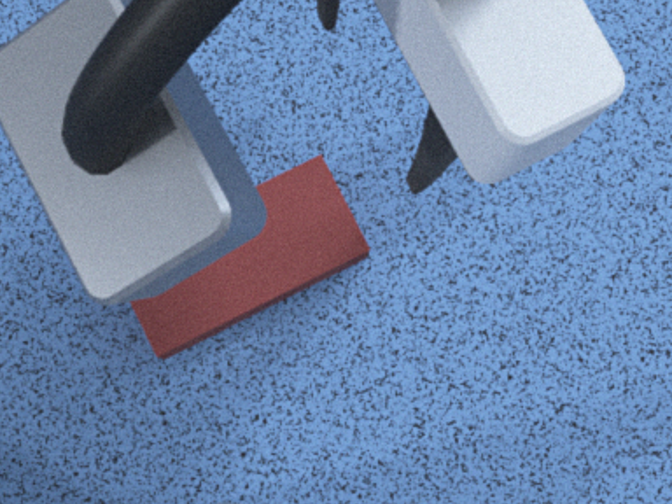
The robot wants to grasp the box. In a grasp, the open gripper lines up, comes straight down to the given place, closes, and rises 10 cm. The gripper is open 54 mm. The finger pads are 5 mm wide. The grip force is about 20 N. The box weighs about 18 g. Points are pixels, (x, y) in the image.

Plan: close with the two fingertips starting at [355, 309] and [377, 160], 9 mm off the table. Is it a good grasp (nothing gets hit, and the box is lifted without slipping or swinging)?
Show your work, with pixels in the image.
Way in: clear.
The fingers overlap it by 15 mm from their tips.
They meet a corner or a slope.
That's too steep for friction to hold.
Answer: No
